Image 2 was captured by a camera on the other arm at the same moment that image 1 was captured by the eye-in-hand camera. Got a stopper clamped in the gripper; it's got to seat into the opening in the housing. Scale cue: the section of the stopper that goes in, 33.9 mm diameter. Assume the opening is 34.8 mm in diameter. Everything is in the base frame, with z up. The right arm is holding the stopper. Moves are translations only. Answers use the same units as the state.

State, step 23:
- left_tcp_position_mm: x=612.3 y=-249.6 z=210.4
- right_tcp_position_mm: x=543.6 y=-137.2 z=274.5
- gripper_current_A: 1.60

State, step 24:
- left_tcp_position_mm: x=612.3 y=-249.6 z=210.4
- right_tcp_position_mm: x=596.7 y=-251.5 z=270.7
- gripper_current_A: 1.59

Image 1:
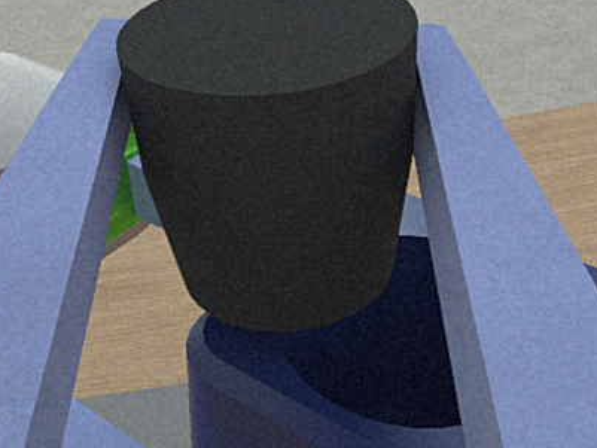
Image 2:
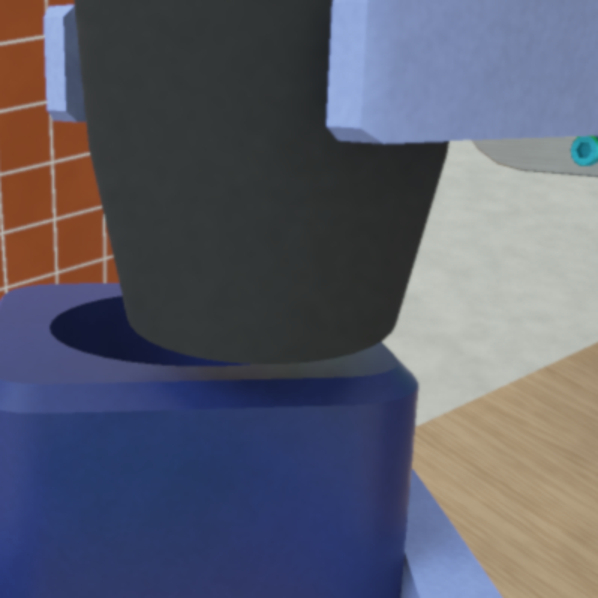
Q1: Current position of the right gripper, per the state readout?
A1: x=596.7 y=-251.5 z=270.7

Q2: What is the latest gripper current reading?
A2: 1.59 A

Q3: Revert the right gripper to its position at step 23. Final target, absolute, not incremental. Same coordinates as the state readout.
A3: x=543.6 y=-137.2 z=274.5

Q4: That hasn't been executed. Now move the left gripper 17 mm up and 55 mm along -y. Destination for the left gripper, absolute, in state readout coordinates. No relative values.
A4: x=612.3 y=-304.6 z=227.4
